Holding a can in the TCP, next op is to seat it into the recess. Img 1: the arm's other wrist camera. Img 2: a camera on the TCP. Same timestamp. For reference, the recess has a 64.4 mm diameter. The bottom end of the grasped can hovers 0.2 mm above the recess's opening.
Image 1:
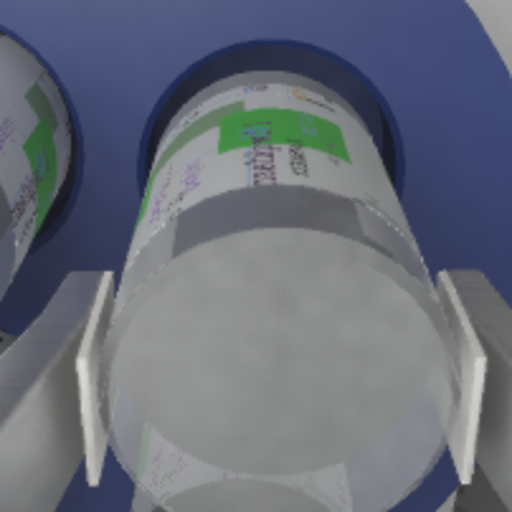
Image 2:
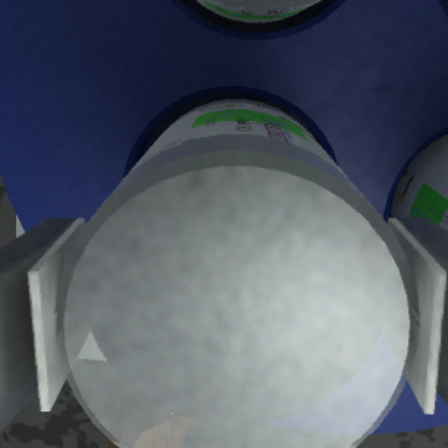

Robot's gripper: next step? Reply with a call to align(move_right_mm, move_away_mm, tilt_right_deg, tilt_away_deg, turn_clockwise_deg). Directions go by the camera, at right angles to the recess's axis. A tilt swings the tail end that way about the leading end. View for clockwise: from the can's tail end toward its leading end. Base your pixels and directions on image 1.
align(1.4, -1.6, 0, 0, 0)
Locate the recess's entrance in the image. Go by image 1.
[271, 176]
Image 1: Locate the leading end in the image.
[266, 183]
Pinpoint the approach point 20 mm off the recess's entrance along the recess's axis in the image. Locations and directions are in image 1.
[273, 202]
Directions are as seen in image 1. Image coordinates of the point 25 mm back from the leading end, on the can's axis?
[268, 217]
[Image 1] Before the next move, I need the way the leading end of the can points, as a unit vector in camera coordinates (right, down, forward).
[-0.01, -0.46, 0.89]
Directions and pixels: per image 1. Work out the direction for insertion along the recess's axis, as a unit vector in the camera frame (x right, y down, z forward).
[-0.01, -0.46, 0.89]
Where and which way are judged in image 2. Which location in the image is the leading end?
[235, 193]
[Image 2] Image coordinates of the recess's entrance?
[231, 198]
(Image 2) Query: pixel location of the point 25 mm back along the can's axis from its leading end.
[235, 212]
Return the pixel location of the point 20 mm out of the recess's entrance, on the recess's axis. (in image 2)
[231, 213]
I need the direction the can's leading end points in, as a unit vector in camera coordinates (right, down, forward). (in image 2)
[0.02, -0.28, 0.96]
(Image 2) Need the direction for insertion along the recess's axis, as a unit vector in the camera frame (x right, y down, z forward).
[0.02, -0.28, 0.96]
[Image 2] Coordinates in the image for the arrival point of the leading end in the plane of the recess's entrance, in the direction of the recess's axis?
[235, 193]
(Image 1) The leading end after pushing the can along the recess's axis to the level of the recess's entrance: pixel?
[266, 182]
